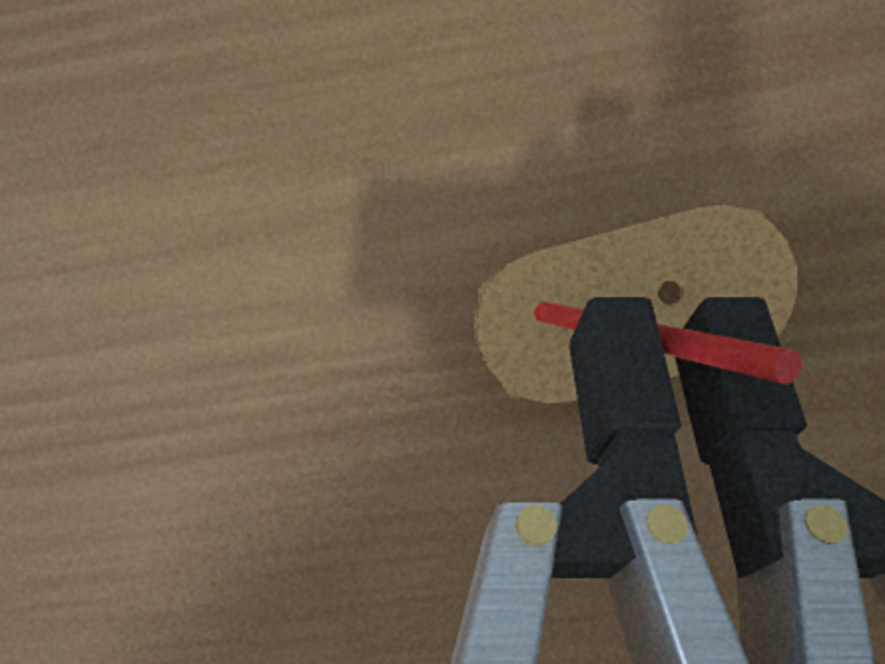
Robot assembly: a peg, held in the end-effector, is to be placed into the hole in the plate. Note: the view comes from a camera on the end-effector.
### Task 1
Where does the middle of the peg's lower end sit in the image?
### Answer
(543, 312)

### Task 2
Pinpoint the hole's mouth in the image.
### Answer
(670, 292)

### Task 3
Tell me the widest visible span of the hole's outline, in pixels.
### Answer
25 px

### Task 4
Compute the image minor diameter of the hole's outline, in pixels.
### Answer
23 px

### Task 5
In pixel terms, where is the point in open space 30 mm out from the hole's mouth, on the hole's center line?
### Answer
(735, 292)

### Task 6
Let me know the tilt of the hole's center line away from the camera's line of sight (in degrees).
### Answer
18°

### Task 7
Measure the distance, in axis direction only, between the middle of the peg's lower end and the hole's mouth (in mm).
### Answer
3.7 mm

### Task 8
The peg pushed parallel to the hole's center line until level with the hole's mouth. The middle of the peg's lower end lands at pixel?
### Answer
(541, 311)

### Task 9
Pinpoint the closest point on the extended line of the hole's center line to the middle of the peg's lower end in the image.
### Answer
(677, 292)

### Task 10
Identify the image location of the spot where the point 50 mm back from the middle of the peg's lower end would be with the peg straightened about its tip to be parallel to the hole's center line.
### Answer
(603, 322)

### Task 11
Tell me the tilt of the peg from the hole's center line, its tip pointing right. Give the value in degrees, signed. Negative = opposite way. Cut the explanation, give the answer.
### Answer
-21

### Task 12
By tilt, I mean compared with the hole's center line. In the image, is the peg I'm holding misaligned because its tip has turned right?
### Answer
No

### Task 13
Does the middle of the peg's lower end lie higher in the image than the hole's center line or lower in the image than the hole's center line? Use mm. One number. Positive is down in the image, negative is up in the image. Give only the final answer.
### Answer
3.8

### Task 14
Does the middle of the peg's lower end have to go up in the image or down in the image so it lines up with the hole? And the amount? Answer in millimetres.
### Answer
Up, 3.8 mm

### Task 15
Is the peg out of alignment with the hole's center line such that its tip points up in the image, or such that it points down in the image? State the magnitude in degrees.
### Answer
Up, 5°

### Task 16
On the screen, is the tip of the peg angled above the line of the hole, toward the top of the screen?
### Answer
Yes
